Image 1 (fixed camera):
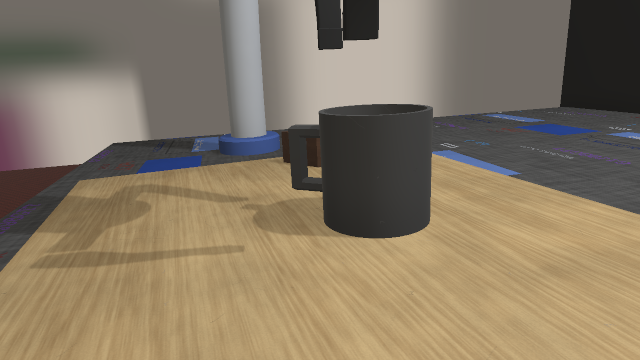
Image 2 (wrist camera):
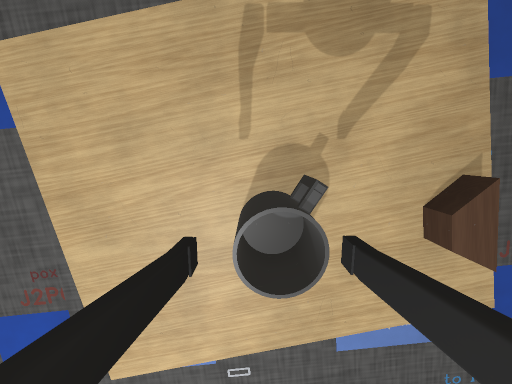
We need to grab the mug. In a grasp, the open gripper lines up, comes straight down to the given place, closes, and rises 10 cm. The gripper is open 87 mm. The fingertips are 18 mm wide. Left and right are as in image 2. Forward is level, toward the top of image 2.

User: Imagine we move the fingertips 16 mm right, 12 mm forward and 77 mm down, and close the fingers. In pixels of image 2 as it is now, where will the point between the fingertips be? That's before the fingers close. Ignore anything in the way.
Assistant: (280, 202)

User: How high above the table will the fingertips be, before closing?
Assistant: 47 mm

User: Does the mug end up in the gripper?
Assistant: Yes

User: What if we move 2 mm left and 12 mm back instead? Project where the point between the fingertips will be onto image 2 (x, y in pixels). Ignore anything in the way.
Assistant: (266, 268)

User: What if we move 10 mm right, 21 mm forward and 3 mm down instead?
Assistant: (286, 215)

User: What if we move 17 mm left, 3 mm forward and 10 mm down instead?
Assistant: (242, 238)

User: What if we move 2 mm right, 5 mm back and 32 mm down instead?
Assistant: (269, 238)

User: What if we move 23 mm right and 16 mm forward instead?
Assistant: (309, 223)

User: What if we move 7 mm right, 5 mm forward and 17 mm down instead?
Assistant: (278, 232)

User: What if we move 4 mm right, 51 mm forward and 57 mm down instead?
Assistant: (269, 162)

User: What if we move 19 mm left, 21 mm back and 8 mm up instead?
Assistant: (237, 289)
